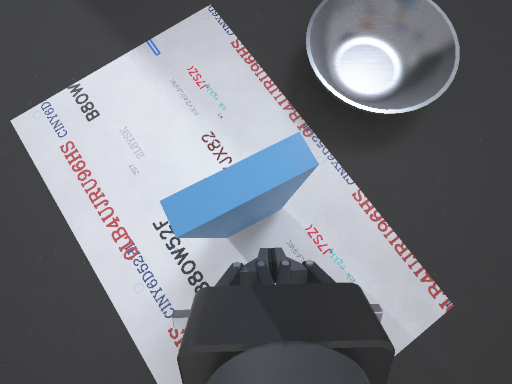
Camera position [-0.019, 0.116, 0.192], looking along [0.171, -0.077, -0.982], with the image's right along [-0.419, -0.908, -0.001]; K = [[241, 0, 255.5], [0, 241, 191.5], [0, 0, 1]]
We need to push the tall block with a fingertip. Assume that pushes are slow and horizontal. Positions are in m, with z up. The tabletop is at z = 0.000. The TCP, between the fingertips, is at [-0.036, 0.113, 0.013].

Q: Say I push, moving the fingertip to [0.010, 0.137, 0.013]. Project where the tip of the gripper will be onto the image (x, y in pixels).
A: [214, 214]

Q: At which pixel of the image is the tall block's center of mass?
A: [247, 207]

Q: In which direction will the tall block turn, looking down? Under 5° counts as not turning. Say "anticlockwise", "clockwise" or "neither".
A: clockwise
